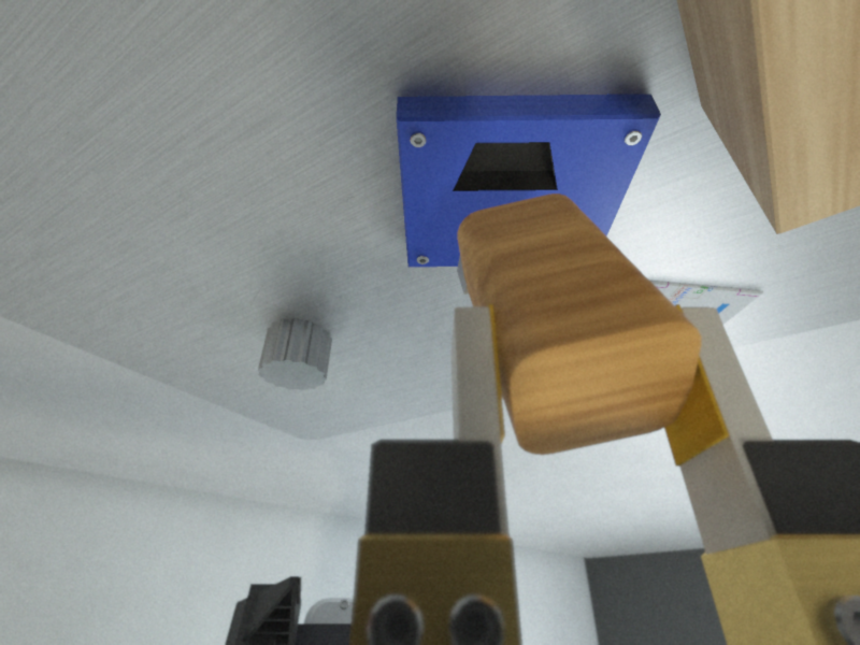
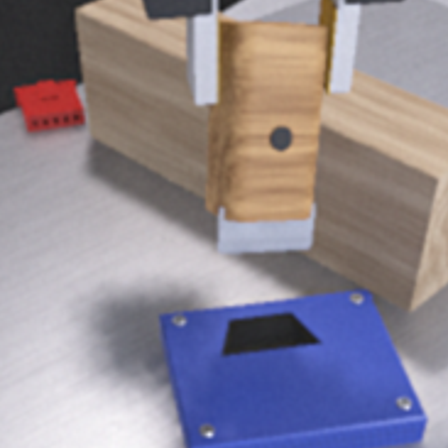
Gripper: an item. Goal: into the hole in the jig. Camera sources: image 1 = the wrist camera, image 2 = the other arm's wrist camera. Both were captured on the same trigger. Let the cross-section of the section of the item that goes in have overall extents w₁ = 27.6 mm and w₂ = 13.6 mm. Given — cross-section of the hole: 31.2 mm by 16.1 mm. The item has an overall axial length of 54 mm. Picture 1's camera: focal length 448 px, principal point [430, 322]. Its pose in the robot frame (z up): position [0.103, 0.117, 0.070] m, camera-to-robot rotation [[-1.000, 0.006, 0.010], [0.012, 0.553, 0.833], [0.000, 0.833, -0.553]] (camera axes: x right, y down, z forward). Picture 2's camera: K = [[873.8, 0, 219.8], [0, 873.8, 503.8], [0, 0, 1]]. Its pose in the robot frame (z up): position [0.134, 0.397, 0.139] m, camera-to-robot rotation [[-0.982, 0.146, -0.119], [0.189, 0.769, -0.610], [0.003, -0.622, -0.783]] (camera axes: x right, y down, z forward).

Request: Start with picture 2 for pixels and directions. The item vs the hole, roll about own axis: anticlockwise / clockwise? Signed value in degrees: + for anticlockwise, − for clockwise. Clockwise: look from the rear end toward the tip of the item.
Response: +9

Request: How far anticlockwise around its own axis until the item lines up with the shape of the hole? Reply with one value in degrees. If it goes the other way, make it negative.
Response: -9

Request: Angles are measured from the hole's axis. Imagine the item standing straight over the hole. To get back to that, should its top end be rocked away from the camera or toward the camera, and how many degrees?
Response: Toward the camera, 21 degrees.

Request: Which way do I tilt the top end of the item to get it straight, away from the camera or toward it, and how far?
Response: Toward the camera, 21 degrees

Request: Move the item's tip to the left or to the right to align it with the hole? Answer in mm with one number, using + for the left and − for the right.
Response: -4.2

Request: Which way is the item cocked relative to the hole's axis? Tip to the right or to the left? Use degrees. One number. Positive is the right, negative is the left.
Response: -1

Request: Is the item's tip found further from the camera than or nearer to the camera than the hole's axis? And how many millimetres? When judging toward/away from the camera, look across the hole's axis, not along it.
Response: Further, 2.9 mm

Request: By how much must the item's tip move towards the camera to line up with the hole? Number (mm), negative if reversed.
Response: +2.9
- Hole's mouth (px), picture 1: [508, 167]
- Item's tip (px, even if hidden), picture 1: [508, 231]
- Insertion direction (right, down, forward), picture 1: [0.00, -0.83, 0.55]
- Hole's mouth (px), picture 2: [266, 332]
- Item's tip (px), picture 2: [255, 245]
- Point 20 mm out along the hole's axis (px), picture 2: [269, 277]
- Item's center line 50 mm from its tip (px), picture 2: [268, 43]
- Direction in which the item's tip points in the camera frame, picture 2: [-0.05, 0.86, 0.51]
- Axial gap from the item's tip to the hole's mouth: 28.6 mm
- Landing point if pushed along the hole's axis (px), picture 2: [252, 325]
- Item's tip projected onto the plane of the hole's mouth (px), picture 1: [498, 156]

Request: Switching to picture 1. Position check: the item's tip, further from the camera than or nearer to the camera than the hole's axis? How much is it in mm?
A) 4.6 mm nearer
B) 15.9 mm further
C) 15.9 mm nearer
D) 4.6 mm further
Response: A

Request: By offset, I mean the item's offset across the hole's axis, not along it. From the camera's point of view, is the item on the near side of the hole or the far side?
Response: The near side.
